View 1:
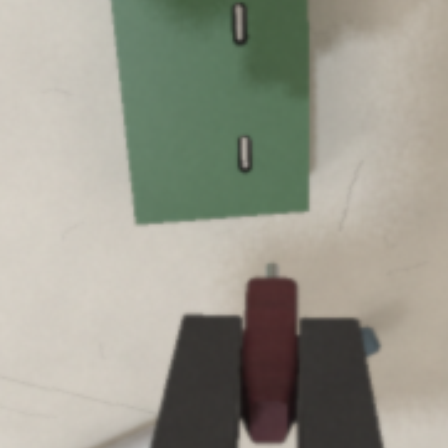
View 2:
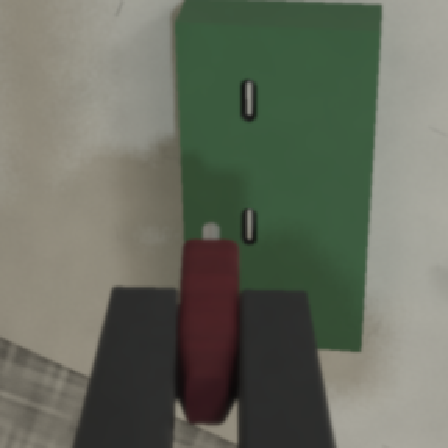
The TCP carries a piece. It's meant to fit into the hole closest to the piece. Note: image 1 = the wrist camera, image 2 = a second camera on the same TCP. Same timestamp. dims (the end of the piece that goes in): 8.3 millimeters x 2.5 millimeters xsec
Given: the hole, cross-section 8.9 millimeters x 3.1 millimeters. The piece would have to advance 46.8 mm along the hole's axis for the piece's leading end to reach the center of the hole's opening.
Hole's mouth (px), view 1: [245, 154]
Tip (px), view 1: [272, 282]
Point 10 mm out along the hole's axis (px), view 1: [249, 177]
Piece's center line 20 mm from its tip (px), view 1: [270, 358]
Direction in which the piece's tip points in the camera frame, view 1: [-0.01, -0.52, 0.85]
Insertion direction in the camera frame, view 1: [-0.14, -0.52, 0.84]
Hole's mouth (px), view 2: [248, 100]
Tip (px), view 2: [210, 245]
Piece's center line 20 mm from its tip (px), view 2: [208, 329]
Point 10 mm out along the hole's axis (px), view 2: [241, 126]
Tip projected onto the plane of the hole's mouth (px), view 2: [247, 101]
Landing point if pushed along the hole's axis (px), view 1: [245, 153]

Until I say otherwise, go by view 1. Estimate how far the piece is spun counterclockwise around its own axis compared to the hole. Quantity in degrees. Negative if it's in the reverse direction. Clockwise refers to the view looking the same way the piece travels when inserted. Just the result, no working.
-3

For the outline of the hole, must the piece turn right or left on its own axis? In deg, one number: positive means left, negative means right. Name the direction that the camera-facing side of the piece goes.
+3

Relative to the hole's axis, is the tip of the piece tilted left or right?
Right

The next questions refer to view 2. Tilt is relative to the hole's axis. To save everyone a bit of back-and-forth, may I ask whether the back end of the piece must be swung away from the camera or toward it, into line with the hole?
Away

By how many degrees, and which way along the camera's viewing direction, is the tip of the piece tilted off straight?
2° away from the camera
